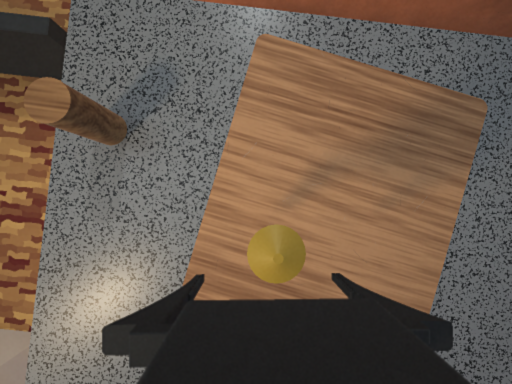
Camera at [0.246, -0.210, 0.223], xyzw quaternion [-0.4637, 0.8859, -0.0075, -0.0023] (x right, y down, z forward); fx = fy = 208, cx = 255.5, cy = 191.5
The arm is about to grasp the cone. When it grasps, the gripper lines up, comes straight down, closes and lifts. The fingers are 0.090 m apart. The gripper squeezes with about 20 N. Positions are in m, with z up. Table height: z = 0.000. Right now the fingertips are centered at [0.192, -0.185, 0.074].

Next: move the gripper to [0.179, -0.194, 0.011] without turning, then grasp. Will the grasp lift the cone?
No

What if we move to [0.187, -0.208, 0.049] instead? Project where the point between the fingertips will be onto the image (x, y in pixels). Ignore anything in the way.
[291, 253]

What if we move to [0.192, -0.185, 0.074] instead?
[268, 277]
